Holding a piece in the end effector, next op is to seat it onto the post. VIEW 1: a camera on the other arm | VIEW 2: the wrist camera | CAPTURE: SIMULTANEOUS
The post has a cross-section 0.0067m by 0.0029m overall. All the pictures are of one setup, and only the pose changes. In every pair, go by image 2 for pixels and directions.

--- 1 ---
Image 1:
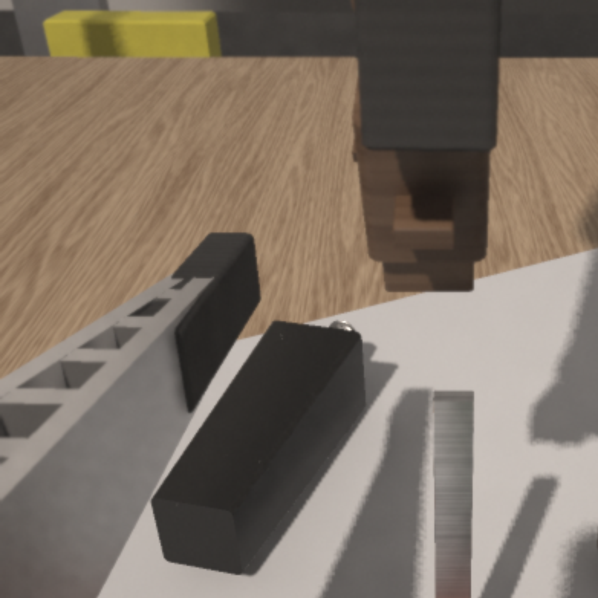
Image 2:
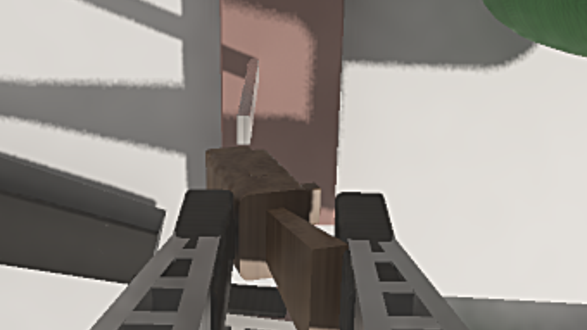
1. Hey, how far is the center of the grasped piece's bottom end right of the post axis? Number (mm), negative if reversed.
-1.5

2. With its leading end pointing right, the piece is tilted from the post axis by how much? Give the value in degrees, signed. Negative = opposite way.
-19

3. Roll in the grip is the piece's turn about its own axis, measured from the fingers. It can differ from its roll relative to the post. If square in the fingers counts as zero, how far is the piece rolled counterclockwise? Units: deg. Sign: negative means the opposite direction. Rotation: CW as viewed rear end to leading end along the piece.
0
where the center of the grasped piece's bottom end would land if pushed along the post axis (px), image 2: [234, 145]
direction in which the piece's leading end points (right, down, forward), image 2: [-0.32, -0.42, 0.85]

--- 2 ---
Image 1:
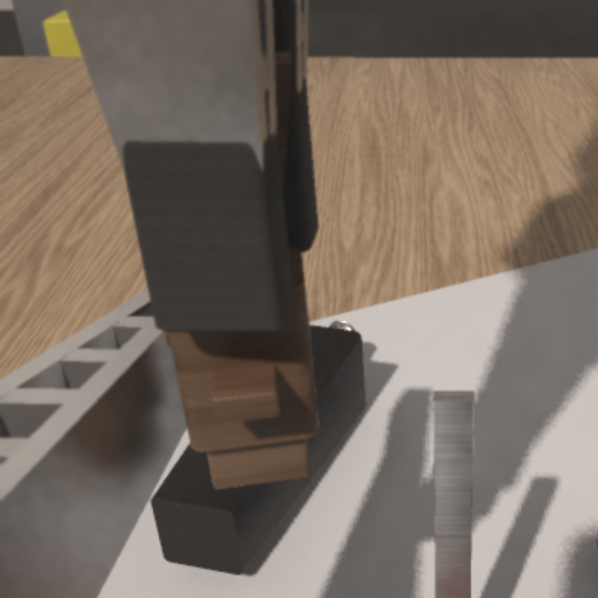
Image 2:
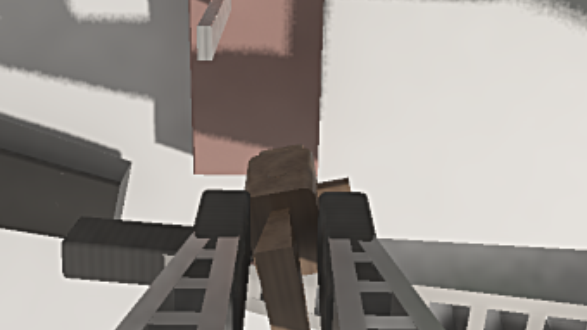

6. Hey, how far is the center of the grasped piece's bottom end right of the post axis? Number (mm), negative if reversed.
21.0

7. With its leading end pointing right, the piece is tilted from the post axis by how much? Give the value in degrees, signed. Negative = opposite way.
0

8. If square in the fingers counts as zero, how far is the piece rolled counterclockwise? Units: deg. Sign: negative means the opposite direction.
12

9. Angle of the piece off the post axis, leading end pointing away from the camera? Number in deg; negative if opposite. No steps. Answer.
0
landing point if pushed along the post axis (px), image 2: [286, 176]
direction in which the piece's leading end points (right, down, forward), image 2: [0.01, -0.44, 0.90]

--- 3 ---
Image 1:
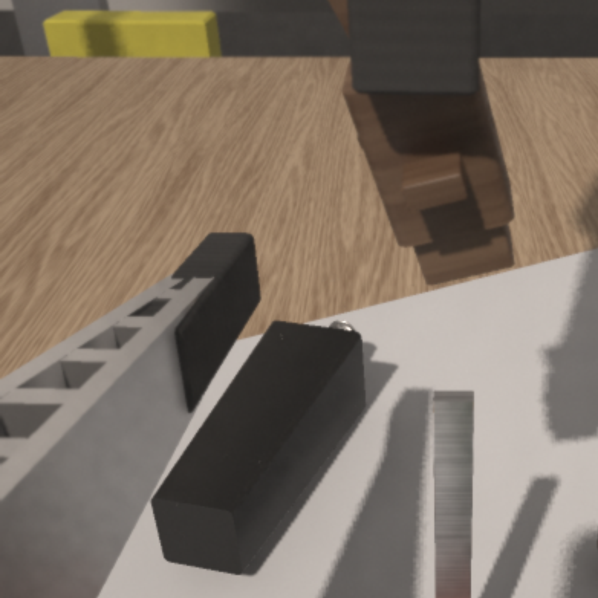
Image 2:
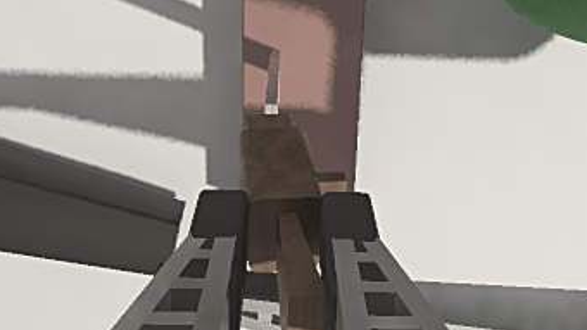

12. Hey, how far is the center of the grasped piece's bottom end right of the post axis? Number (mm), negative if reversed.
-0.4

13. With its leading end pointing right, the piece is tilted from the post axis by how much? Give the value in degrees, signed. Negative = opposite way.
-9

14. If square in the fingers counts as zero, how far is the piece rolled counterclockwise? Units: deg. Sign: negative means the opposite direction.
-1

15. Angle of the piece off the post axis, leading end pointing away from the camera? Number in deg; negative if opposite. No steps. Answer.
-15
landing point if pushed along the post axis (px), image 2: [270, 109]
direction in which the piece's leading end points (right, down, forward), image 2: [-0.12, -0.65, 0.75]

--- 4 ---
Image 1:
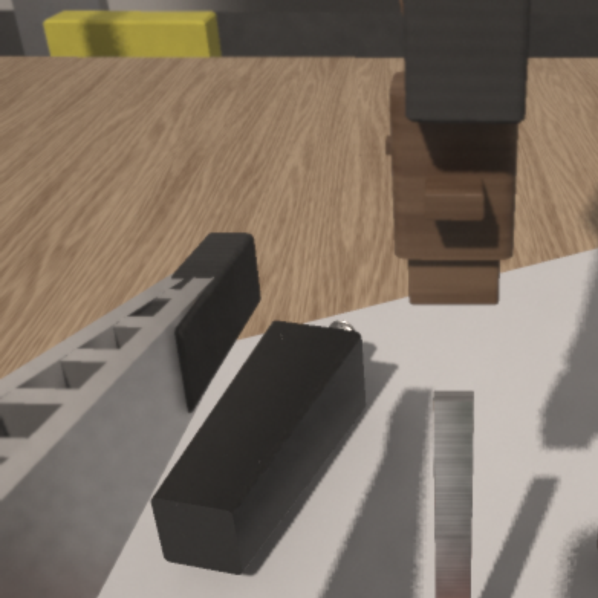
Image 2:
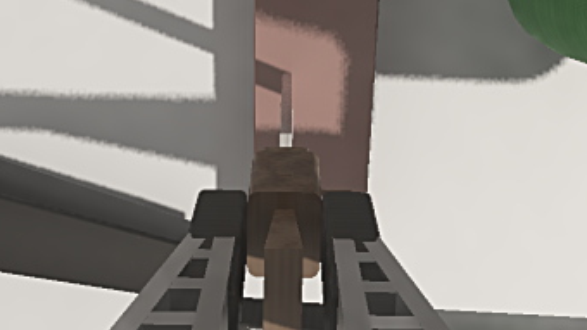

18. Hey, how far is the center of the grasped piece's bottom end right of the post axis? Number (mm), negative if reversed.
0.0

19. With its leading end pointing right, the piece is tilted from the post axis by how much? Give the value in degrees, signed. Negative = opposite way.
0

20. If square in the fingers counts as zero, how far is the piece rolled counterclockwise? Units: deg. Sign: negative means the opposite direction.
0

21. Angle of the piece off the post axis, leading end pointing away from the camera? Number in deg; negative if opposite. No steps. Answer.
0
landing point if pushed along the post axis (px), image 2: [285, 148]
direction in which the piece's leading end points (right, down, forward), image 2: [0.01, -0.44, 0.90]

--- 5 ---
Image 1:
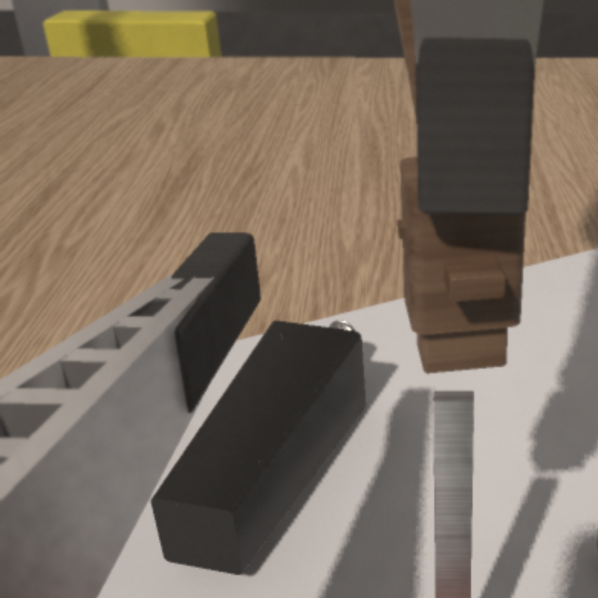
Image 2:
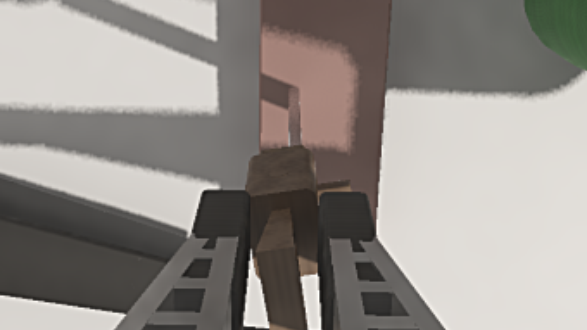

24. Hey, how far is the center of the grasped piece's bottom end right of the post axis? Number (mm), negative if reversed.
-1.8

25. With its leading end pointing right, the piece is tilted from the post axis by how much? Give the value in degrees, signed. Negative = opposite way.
0

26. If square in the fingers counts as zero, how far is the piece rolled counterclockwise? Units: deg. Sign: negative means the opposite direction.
10

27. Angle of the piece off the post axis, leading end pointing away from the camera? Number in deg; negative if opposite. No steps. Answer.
0
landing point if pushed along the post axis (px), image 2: [286, 166]
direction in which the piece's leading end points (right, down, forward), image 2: [0.01, -0.44, 0.90]

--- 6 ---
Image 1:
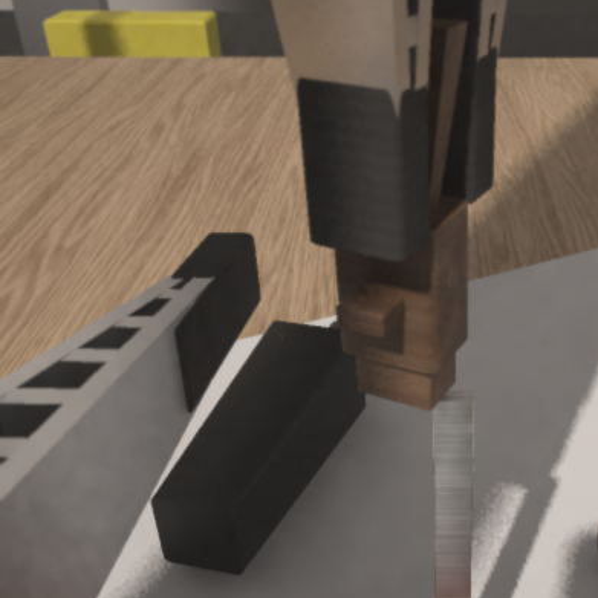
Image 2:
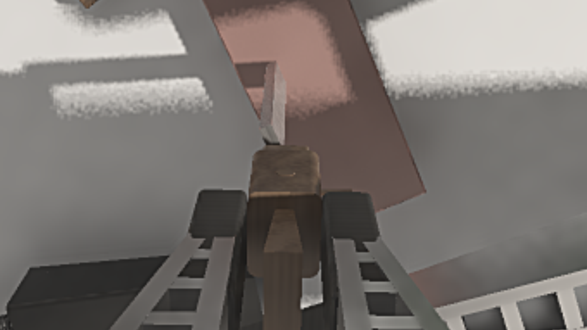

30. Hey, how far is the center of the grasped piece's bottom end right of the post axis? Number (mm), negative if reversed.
3.2

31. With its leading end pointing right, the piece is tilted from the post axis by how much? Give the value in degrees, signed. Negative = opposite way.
0

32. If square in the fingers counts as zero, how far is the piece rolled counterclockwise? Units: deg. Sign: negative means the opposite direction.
0

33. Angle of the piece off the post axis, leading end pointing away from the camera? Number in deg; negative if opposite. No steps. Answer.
-1
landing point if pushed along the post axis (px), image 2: [285, 172]
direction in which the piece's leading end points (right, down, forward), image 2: [0.01, -0.45, 0.89]
